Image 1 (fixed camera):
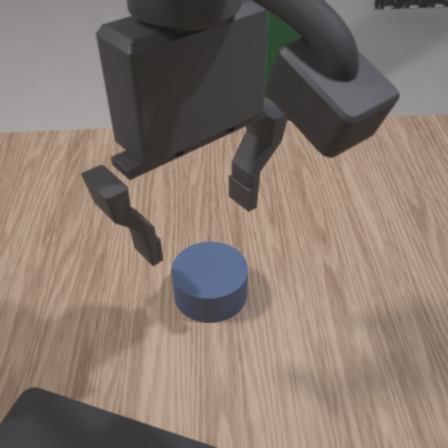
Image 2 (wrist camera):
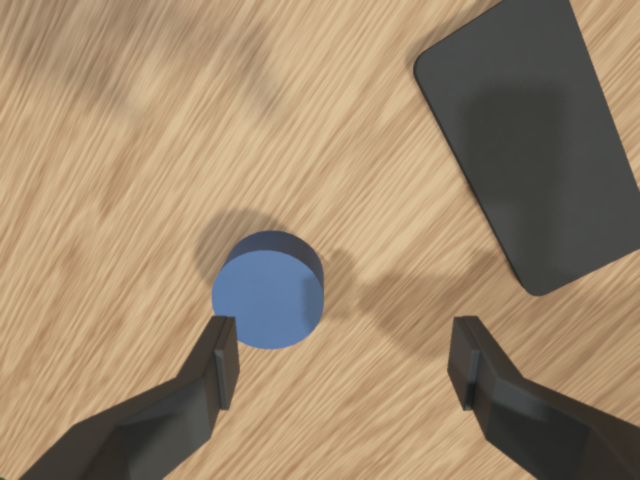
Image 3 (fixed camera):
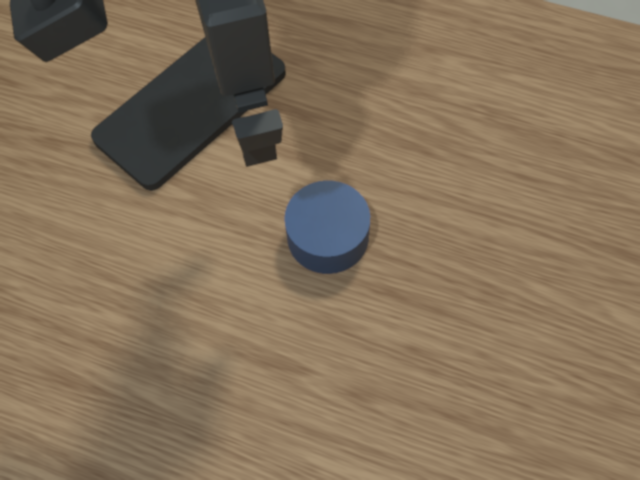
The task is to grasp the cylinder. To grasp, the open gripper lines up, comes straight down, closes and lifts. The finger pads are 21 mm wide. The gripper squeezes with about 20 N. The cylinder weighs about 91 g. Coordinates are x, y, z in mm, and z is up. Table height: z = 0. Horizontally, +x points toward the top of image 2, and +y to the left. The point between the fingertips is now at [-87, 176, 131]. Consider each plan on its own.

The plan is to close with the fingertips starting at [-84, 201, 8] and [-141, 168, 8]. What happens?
It slips out as the fingers close.

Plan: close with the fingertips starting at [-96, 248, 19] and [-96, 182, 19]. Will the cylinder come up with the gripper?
No

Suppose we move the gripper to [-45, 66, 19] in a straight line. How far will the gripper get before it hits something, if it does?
All the way

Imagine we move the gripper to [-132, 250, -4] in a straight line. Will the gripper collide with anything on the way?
Yes

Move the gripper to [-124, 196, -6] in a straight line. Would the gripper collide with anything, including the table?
Yes.
